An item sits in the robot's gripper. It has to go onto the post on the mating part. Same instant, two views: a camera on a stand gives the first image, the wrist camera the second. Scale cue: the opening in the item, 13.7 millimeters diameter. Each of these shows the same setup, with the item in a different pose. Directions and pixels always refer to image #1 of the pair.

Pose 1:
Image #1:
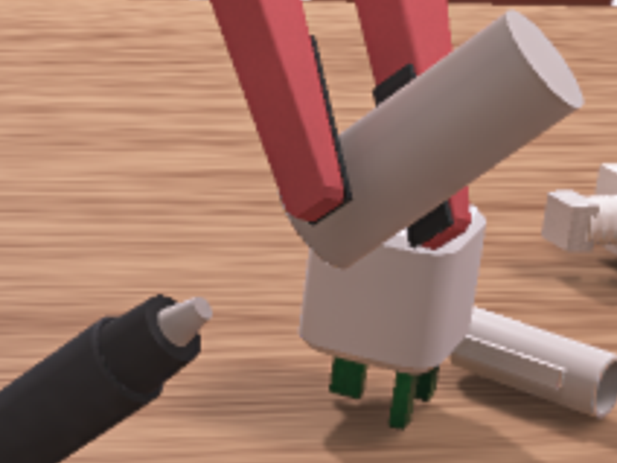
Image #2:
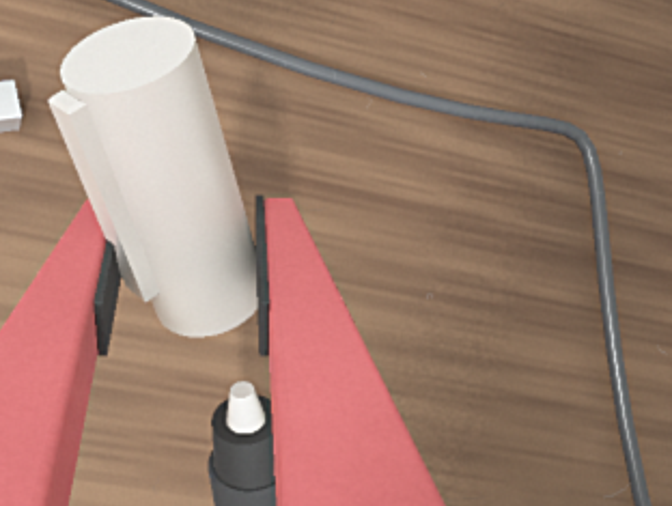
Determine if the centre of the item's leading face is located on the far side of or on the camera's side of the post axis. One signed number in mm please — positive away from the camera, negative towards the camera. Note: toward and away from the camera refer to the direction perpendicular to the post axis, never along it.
4

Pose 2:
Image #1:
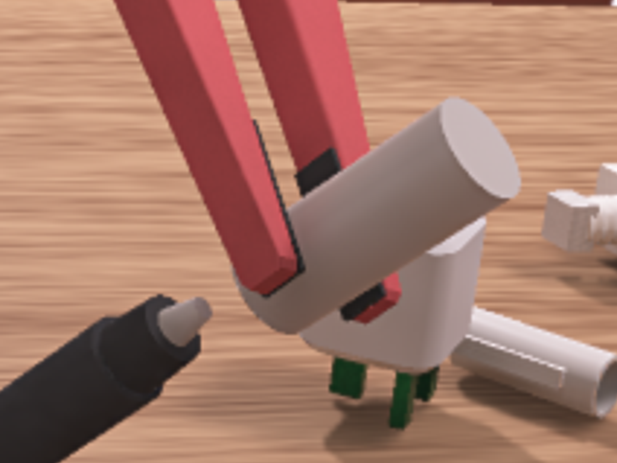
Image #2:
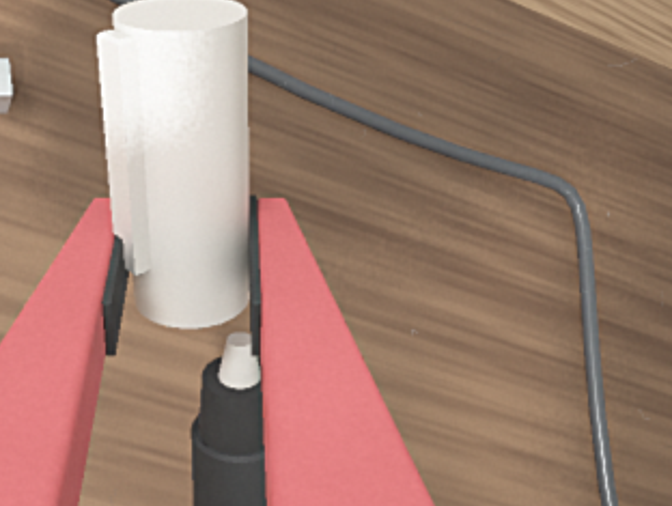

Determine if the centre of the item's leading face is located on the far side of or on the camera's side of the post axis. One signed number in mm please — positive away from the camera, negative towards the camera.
6

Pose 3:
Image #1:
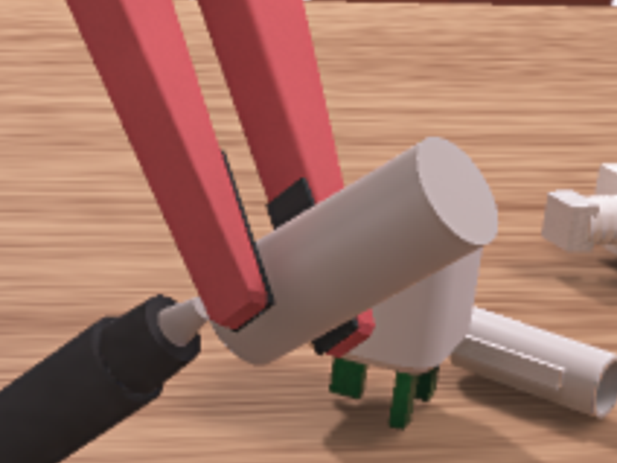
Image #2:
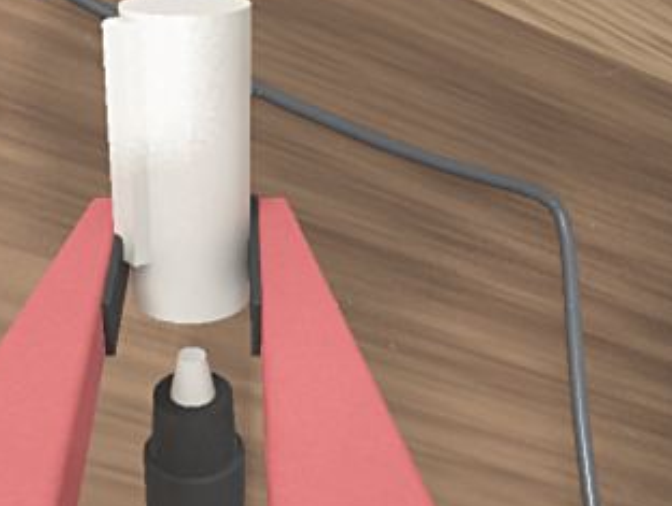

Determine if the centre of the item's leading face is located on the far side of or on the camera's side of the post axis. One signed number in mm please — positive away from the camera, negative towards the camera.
-3

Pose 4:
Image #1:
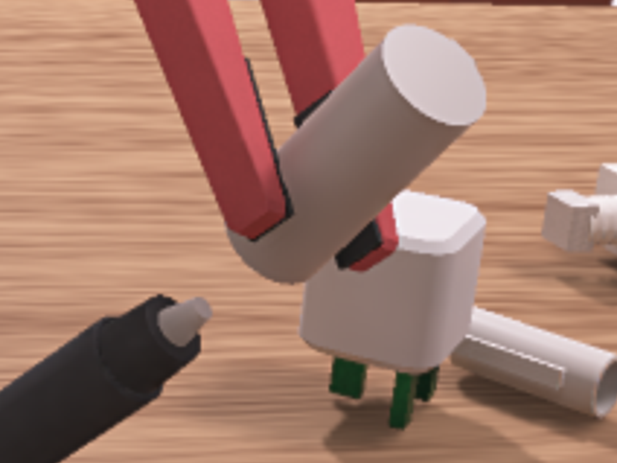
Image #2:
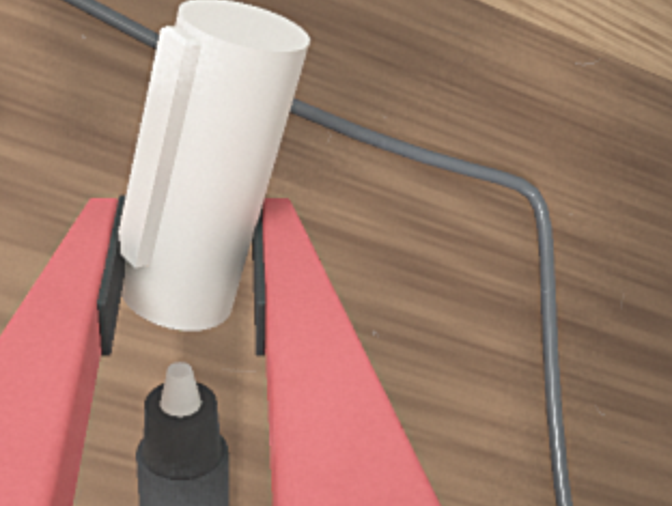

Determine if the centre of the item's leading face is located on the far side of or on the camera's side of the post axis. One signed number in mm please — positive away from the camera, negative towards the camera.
2

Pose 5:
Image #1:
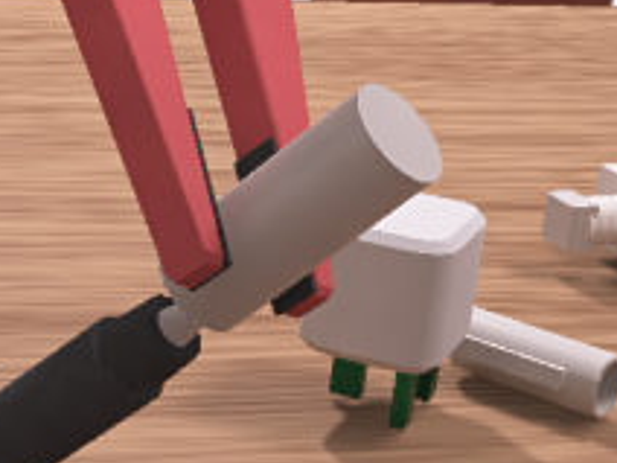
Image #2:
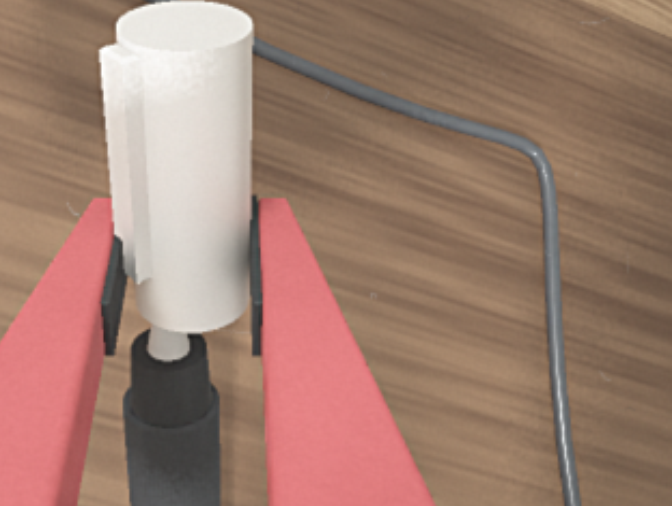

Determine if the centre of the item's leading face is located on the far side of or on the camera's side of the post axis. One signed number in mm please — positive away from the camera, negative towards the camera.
-2

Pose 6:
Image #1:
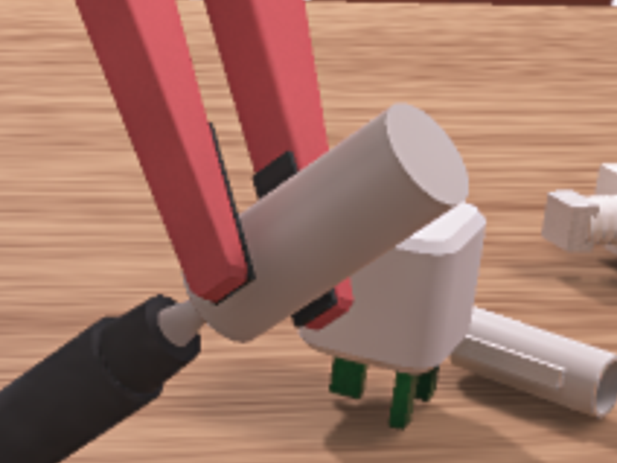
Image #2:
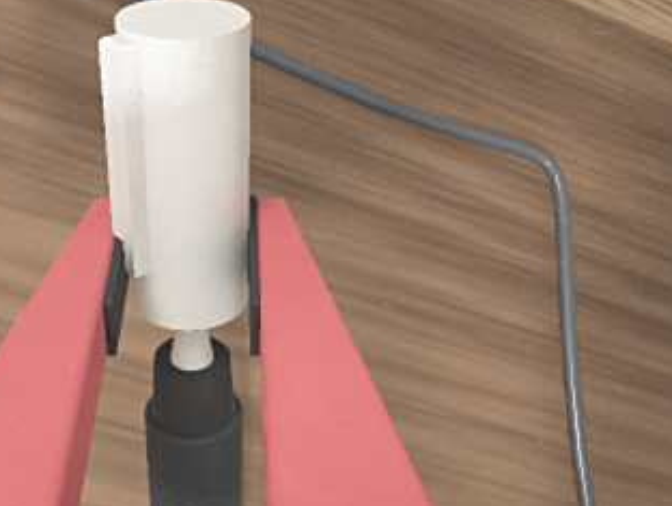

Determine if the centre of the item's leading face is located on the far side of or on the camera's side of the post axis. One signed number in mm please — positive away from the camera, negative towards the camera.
0
